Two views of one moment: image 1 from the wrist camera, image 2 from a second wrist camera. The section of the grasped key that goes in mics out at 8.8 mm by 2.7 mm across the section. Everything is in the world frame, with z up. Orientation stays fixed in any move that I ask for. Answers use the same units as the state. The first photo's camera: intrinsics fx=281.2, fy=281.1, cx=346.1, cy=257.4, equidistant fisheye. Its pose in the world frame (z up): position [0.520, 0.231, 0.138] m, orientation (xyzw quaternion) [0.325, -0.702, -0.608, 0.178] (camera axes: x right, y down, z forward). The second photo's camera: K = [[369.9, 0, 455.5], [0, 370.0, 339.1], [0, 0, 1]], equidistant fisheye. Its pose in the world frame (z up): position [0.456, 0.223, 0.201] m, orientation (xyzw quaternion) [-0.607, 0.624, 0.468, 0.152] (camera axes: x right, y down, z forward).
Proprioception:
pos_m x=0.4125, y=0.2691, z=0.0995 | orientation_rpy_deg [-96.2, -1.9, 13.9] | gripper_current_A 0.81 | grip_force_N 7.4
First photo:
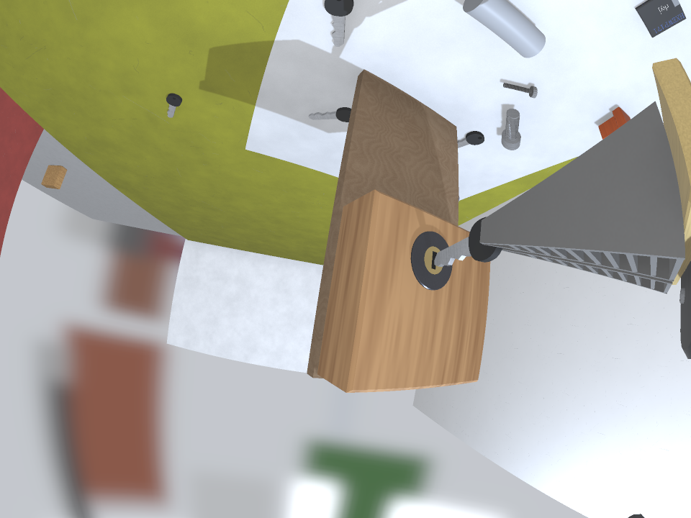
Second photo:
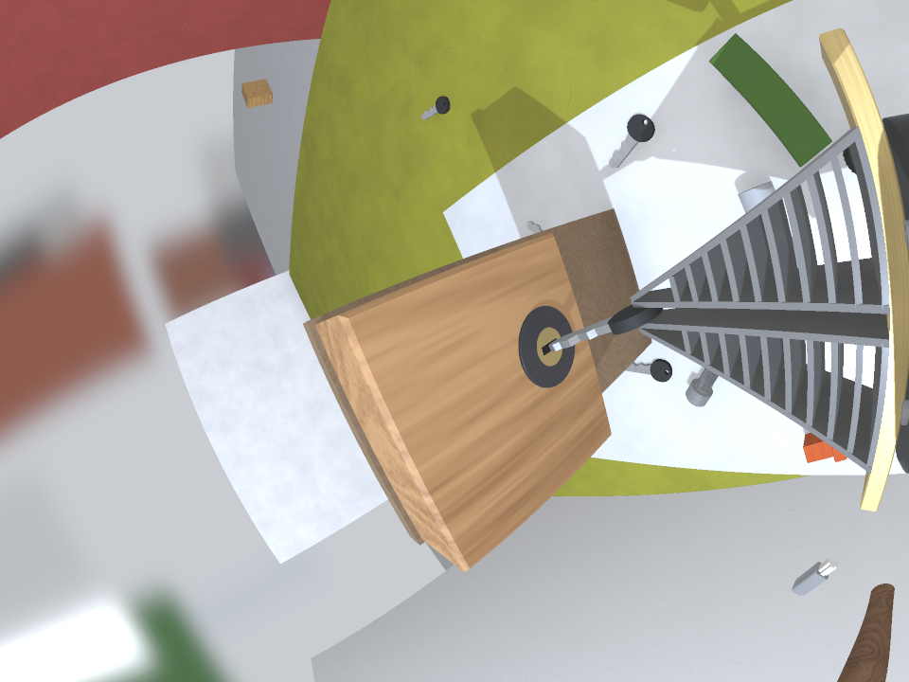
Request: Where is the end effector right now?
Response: x=0.4125, y=0.2691, z=0.0995
